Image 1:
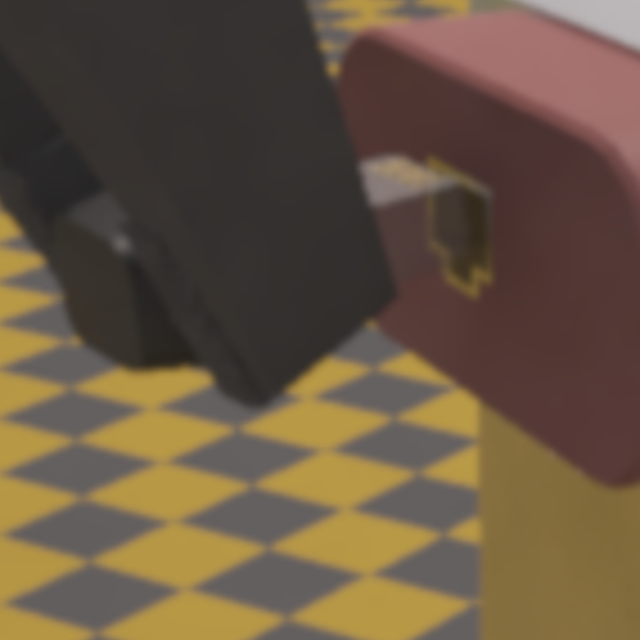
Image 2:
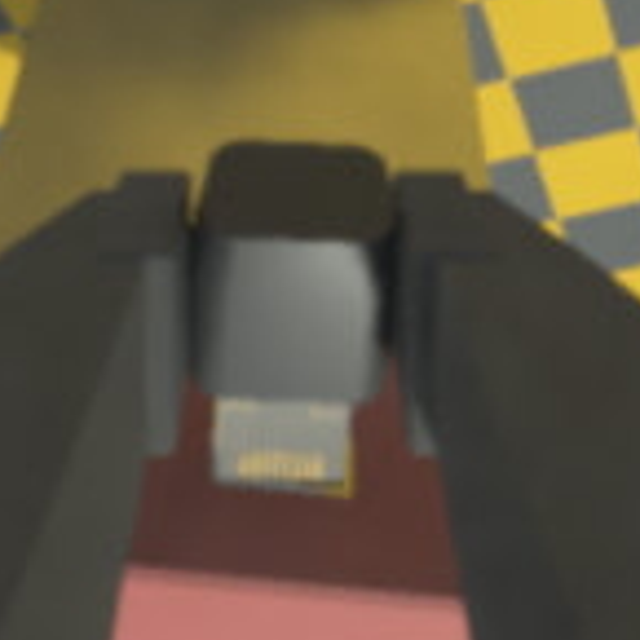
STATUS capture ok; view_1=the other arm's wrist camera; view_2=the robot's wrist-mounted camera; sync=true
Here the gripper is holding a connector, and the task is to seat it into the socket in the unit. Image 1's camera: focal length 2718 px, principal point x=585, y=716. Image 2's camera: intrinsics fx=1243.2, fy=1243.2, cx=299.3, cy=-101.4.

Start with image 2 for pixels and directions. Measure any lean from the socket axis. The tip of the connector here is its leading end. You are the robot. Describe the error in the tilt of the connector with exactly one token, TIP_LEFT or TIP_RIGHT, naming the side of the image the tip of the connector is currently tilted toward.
TIP_RIGHT
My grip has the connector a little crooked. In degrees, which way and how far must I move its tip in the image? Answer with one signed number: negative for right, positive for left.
8°
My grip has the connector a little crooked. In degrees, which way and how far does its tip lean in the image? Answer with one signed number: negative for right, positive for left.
-8°
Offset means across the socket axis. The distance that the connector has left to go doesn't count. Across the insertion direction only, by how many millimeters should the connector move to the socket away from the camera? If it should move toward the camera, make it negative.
+2.2 mm
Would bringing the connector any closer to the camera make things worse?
Yes
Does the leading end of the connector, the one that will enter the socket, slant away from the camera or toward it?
toward
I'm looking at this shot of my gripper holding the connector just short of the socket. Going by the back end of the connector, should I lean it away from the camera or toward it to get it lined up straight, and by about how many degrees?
Toward the camera, 3°
